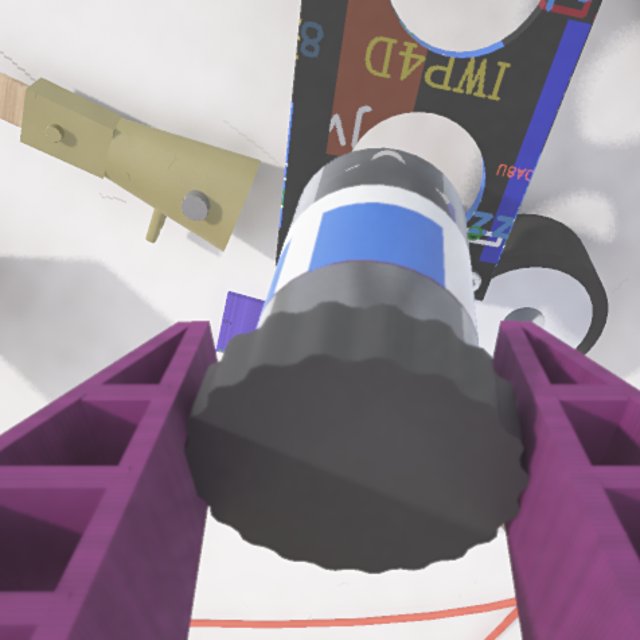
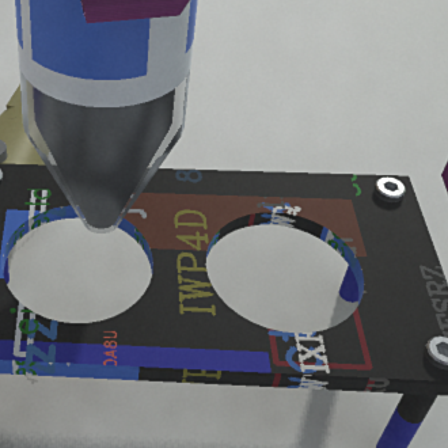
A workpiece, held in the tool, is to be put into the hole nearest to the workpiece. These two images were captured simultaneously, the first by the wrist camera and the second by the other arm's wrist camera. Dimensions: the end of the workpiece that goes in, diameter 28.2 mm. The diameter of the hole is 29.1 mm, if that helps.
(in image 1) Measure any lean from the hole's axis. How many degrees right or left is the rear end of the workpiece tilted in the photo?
3° left.

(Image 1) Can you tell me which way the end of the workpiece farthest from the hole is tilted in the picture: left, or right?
Left

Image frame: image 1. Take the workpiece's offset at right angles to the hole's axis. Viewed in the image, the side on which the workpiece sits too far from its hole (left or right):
Left

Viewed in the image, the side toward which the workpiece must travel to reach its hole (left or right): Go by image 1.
Right

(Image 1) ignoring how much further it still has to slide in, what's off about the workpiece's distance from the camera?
it's too close

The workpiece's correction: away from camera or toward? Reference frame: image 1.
Away from the camera.
